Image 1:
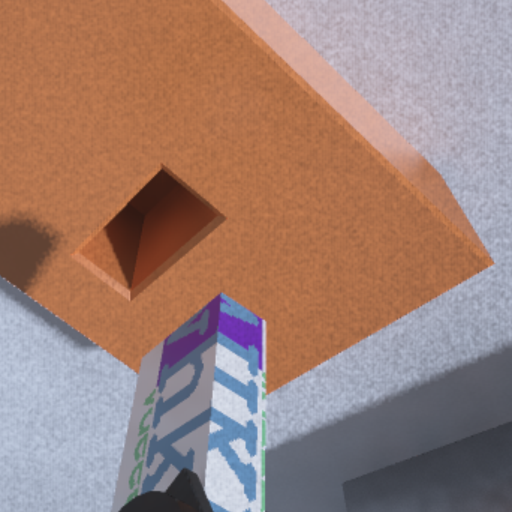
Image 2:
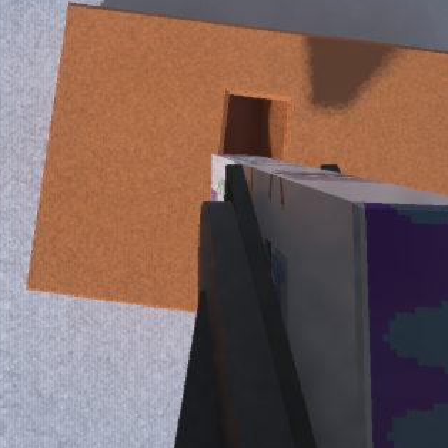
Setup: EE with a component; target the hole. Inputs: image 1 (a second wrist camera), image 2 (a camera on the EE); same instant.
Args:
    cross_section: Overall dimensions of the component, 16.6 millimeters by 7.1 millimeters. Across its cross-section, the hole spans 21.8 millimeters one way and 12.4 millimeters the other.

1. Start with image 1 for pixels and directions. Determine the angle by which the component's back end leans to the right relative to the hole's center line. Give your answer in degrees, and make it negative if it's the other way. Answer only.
-3

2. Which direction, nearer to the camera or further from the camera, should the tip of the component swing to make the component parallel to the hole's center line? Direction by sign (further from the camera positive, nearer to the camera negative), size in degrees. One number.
4

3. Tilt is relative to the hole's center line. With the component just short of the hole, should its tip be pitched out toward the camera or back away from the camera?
Back away from the camera

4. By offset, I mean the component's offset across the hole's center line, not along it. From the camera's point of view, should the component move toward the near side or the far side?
Toward the far side.

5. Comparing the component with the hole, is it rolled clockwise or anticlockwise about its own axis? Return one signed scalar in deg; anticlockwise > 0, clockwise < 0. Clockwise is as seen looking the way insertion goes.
5

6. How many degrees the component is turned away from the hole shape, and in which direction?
5° counterclockwise

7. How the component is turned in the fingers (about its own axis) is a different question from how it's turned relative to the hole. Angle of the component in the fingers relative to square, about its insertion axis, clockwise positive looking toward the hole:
+2°

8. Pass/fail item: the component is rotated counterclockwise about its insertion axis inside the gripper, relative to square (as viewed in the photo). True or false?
False
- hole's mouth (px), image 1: x=144, y=238
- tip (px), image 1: x=200, y=339
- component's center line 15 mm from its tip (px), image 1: x=189, y=429
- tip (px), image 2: x=233, y=208
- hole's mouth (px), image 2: x=254, y=151
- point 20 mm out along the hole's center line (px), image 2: x=274, y=164
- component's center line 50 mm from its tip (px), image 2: x=330, y=299
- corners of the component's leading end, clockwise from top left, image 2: x=211, y=153, x=256, y=155, x=255, y=265, x=209, y=263
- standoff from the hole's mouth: 0.026 m
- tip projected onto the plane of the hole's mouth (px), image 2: x=215, y=180
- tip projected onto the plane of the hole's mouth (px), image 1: x=204, y=237

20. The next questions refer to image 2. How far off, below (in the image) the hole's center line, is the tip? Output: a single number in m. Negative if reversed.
0.006

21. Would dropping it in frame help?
No
